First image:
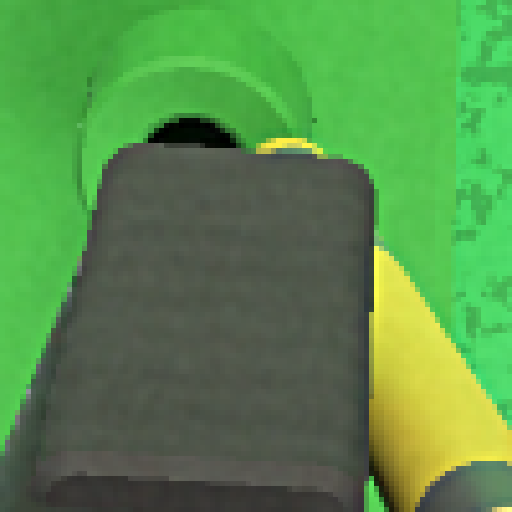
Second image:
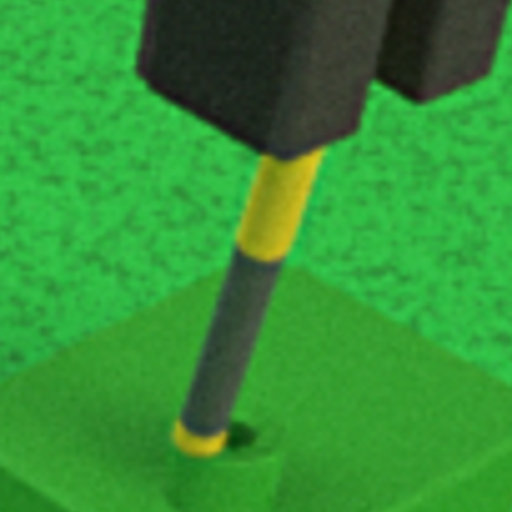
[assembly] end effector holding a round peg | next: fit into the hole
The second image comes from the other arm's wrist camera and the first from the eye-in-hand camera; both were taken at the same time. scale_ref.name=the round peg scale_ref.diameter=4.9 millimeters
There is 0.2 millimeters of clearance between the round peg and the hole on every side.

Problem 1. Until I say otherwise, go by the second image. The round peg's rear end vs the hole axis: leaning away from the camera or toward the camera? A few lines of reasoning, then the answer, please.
Leading end at [197, 440]
30 mm back along its center line: [271, 216]
If it were straight, that would be at [254, 166]
The difference has a component of 38.5 px toward the camera
At about 5.81 px/mm, that's 38.5 / 5.81 = 6.6 mm
Its rear end leans asin(6.6 / 30) = 13° that way, so its leading end points away from the camera
Answer: Toward
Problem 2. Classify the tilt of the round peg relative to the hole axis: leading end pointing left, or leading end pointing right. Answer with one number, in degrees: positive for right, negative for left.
-5
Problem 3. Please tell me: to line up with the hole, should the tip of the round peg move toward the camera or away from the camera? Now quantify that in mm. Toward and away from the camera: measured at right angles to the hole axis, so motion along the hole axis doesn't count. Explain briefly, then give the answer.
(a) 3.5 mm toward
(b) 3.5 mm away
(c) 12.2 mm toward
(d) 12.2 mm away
The second image: leading end at [197, 440], hole at [231, 430]
The first image: leading end at [286, 186], hole at [190, 172]
Let g be the gap along the axis, d the offset away from the second image's camera, and s the offset to the right in the second image
s ≈ -3.0 mm
In the second image it looks -1.5 mm out along the axis: 0.83 g + 0.56 d = -1.5
In the first image it looks 4.6 mm across the axis (right is positive): -0.7 d - 0.72 s = 4.6
Solving: g = 0.5 mm, d = -3.5 mm
Answer: b
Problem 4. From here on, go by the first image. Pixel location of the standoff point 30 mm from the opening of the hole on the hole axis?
[146, 439]
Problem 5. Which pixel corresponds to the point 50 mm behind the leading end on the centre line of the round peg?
[431, 441]
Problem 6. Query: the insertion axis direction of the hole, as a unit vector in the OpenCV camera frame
[0.00, -0.51, 0.86]
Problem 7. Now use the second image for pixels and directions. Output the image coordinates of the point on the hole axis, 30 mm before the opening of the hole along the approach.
[291, 157]
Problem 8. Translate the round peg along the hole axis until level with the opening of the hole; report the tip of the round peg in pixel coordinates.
[196, 445]
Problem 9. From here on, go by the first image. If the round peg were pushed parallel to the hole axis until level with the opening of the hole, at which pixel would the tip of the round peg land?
[286, 182]
